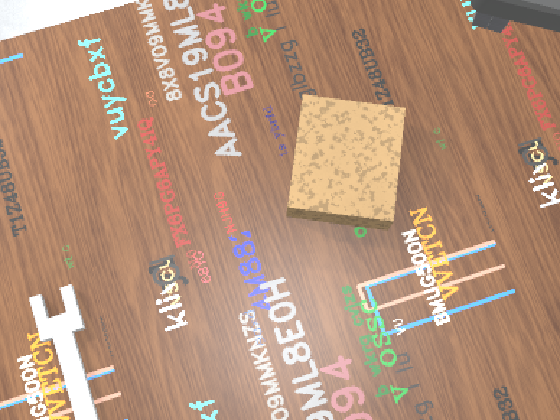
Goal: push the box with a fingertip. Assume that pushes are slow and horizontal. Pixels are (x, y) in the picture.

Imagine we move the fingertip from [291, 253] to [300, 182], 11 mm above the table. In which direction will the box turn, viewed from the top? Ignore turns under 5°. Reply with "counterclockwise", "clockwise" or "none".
clockwise
